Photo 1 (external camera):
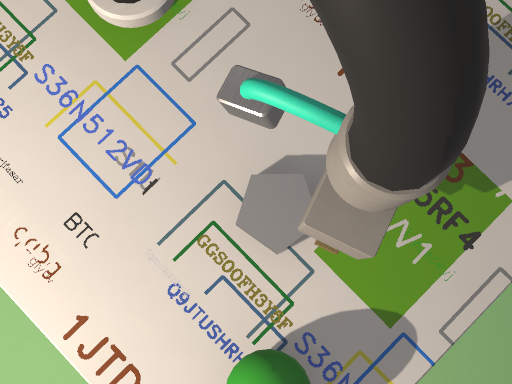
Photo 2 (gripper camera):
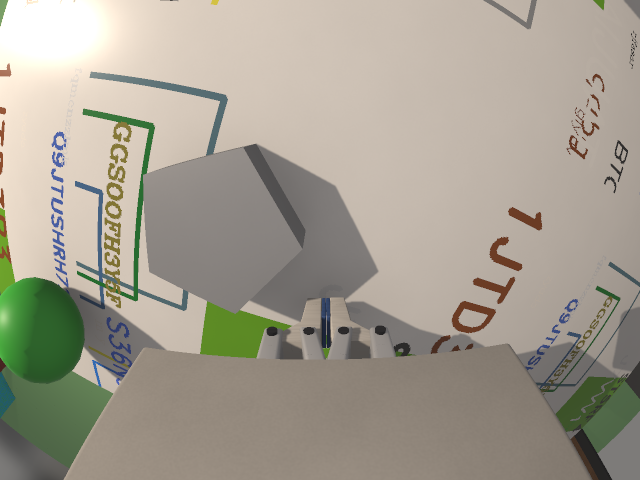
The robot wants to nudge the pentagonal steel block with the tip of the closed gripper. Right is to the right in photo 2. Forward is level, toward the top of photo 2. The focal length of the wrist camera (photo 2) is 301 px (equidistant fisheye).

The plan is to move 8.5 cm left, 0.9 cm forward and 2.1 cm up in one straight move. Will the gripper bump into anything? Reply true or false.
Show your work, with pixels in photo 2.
Path of the gripper's tip: (326, 313) to (151, 315)
Height above the table: 0.7 cm to 2.7 cm
After 3.1 cm, a finger hits the pentagonal steel block at (238, 309).
Answer: true
